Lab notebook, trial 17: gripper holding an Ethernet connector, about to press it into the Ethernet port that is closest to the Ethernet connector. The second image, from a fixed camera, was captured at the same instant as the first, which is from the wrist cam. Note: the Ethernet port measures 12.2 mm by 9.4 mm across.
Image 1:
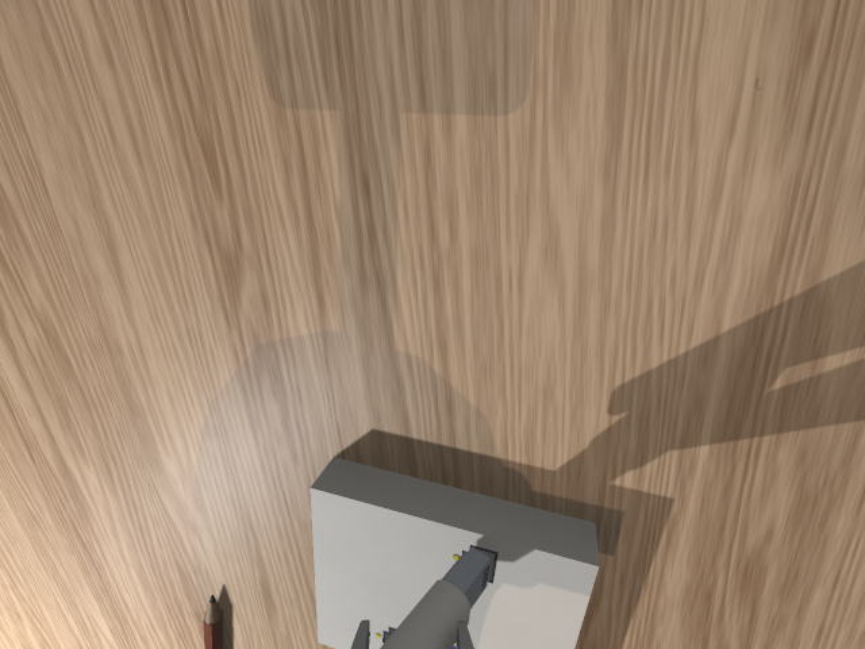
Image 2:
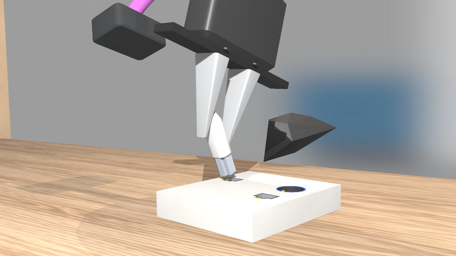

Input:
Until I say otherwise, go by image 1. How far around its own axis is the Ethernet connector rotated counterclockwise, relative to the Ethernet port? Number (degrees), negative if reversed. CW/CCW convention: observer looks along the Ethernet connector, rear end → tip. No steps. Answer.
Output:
1.8
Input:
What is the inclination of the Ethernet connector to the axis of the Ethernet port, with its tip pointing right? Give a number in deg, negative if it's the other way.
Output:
21.0
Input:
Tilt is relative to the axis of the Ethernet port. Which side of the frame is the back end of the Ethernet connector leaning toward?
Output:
Left
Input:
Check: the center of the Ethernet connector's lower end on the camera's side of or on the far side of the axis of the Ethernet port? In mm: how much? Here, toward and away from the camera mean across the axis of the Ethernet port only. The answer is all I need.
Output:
Camera's side, 4.5 mm
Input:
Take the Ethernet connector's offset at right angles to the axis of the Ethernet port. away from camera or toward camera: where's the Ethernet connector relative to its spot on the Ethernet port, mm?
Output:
toward camera, 4.5 mm
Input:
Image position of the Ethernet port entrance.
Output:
[481, 564]
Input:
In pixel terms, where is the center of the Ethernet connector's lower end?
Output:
[479, 566]
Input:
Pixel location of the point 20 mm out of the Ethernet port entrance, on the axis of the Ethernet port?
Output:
[469, 624]
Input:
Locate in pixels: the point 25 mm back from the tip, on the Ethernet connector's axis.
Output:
[431, 629]
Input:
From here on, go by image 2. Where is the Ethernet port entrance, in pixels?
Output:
[232, 179]
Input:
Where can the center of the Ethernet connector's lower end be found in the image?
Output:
[227, 172]
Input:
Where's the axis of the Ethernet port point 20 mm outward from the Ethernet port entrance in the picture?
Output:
[232, 152]
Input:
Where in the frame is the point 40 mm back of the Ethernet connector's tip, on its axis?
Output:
[212, 123]
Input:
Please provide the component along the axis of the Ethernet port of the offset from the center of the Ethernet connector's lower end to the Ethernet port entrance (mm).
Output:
4.5 mm
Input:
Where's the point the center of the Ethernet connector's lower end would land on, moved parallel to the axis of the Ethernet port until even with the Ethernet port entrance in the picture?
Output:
[227, 178]
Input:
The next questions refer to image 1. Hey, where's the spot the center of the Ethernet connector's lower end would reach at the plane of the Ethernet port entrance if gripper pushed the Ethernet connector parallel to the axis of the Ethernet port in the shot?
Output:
[482, 553]
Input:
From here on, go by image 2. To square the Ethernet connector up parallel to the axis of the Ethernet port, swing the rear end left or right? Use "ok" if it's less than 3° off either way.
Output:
Right
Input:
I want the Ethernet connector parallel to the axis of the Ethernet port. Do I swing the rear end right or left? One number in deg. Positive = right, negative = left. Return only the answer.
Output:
15.0
